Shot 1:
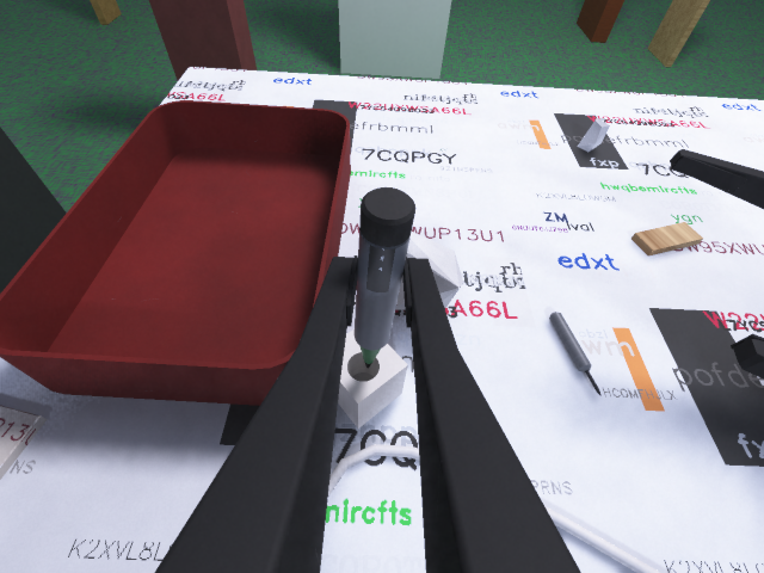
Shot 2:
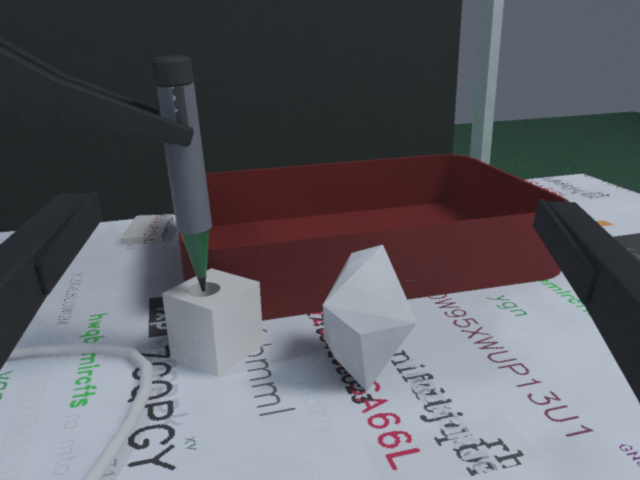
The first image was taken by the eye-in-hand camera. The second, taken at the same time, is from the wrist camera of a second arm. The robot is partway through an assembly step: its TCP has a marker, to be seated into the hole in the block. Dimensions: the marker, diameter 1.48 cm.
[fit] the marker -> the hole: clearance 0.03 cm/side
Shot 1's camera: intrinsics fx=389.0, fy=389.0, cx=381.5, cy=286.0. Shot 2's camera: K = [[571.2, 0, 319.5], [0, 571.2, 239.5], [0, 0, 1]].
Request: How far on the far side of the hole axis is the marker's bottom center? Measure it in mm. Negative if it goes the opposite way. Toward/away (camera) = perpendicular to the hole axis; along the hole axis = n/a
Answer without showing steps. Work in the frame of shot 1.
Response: -0.2
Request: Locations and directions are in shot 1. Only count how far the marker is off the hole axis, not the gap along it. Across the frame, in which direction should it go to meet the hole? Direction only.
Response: left
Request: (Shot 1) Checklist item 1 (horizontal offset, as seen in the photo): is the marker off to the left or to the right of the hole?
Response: Right
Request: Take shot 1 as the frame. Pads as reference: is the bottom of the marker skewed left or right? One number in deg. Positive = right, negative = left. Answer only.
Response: -4
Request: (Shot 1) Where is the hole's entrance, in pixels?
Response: (363, 366)
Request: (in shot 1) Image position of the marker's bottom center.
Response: (367, 366)
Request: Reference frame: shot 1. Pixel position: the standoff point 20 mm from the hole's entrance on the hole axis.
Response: (363, 345)
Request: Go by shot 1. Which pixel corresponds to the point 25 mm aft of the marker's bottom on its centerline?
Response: (371, 341)
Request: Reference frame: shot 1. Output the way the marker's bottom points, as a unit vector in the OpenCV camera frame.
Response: [-0.08, 0.59, 0.80]
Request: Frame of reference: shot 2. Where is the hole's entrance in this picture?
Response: (203, 289)
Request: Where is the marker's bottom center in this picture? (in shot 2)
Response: (203, 291)
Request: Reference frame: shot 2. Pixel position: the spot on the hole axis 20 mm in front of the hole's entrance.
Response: (199, 248)
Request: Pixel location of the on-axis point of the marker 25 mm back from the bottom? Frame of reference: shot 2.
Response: (196, 240)
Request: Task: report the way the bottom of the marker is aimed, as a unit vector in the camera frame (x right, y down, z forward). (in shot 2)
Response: [0.04, 0.91, 0.40]
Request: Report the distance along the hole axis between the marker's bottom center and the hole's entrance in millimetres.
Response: 0.2 mm
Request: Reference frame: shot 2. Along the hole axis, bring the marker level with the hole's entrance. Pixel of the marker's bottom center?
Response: (203, 291)
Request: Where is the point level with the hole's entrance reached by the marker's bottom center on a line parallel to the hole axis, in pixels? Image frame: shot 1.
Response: (367, 366)
